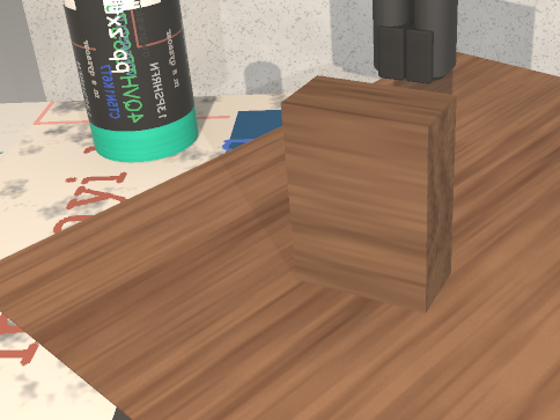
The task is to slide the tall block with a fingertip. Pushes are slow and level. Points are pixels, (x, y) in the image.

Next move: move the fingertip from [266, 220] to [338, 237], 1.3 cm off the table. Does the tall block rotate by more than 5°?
No.

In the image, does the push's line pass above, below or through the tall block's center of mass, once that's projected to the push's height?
Through it

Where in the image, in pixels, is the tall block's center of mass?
[371, 193]

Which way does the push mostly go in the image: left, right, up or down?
right
